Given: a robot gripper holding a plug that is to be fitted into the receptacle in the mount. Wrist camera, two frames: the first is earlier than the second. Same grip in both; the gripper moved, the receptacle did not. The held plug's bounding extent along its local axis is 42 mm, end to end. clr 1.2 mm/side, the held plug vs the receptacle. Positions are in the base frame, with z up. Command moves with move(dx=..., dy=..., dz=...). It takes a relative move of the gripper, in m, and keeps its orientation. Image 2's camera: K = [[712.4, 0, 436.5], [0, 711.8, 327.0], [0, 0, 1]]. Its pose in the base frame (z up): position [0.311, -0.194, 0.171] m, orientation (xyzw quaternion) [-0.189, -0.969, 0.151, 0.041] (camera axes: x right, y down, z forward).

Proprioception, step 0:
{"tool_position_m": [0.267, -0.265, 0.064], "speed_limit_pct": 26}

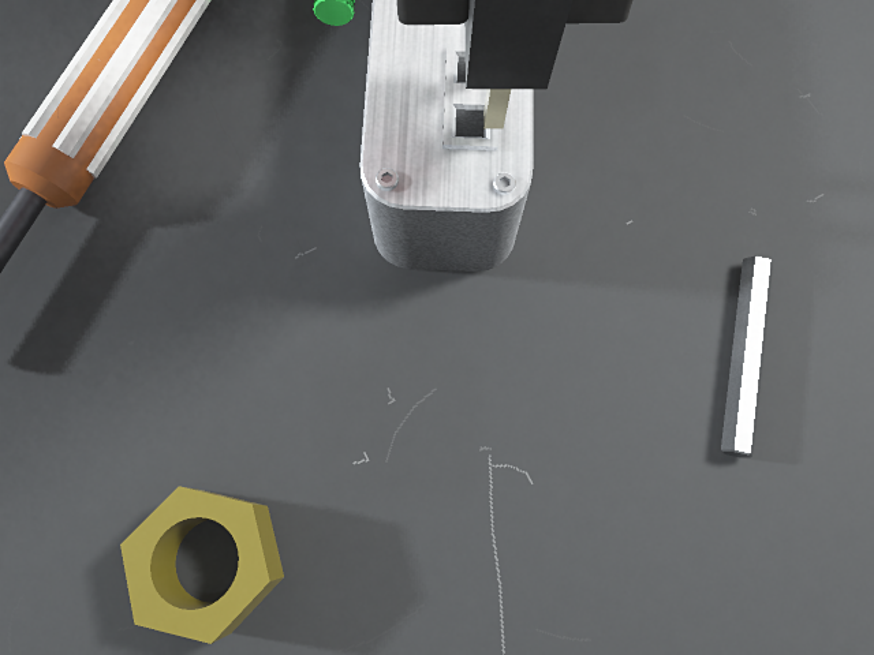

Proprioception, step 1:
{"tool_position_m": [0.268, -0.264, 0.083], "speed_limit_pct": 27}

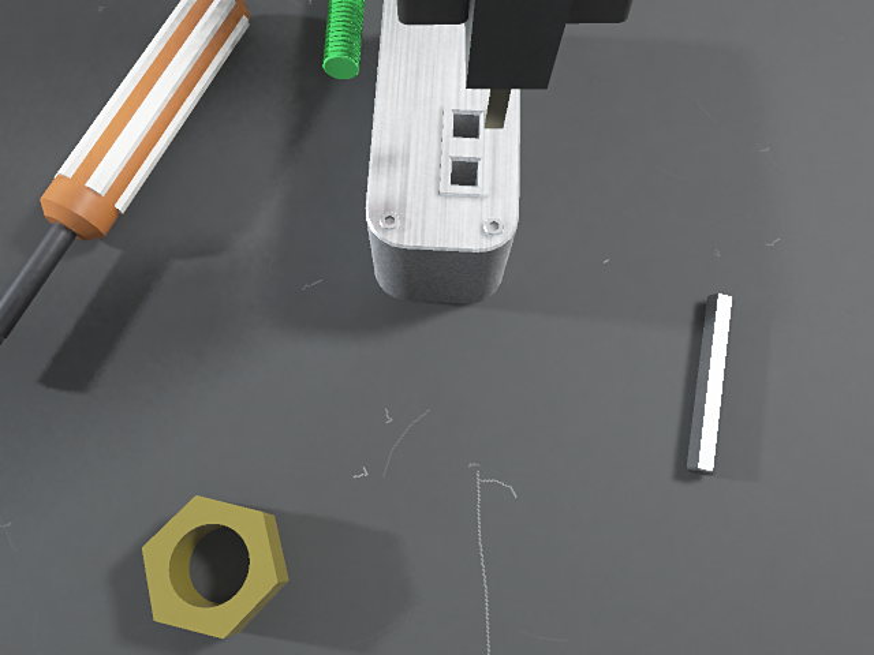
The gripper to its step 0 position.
move(dx=-0.001, dy=-0.001, dz=-0.019)
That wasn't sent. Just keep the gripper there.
move(dx=0.000, dy=0.000, dz=0.000)
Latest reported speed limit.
27%
